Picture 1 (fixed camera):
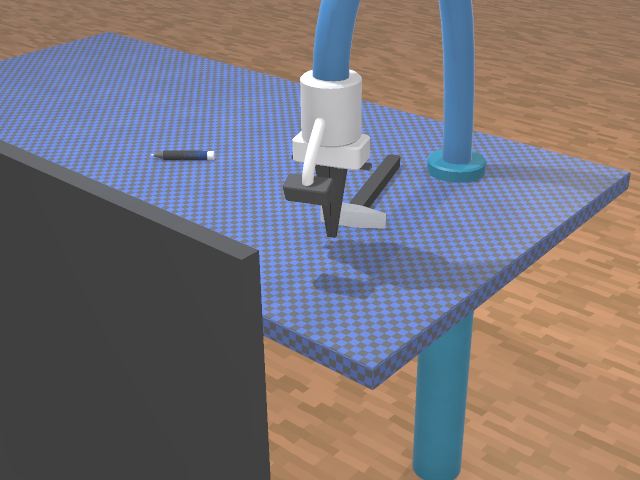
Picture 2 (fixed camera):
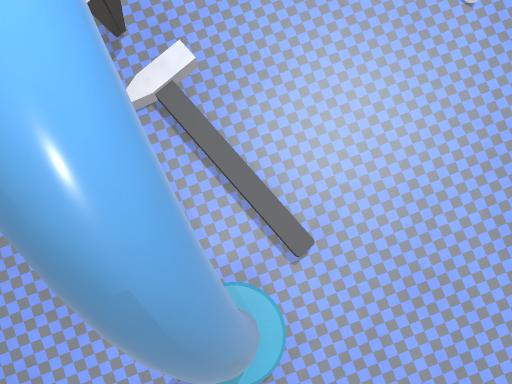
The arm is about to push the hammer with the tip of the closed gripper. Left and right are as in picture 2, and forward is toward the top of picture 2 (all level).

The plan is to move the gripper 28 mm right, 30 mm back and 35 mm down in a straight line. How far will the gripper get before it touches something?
About 15 mm
